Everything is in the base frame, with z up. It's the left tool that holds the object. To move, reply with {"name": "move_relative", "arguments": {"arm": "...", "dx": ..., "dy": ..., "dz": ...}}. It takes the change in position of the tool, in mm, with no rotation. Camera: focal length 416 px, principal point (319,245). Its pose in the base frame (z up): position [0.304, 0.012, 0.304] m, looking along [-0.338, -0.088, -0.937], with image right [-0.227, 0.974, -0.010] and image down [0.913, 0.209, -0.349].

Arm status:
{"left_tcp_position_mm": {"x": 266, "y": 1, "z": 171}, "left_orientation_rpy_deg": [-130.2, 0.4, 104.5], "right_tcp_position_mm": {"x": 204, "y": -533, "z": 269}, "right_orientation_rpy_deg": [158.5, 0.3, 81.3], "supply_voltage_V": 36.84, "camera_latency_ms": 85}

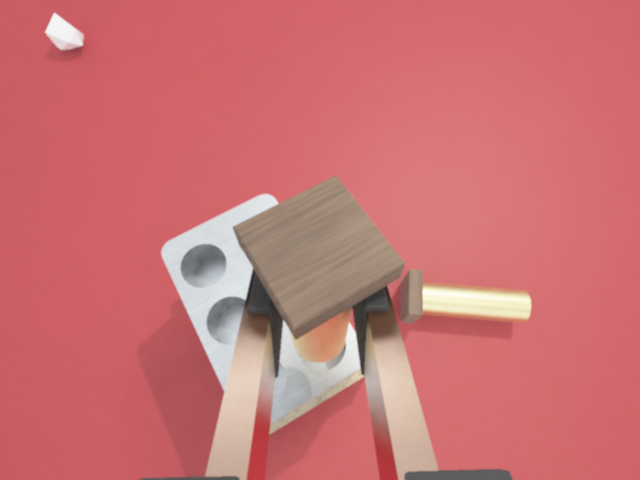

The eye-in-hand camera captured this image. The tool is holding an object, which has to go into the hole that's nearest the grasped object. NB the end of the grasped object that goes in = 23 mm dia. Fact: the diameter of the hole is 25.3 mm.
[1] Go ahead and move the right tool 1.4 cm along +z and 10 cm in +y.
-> {"name": "move_relative", "arguments": {"arm": "right", "dx": 0, "dy": 100, "dz": 14}}
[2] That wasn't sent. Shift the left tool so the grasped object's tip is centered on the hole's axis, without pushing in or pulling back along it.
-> {"name": "move_relative", "arguments": {"arm": "left", "dx": -1, "dy": 1, "dz": 0}}
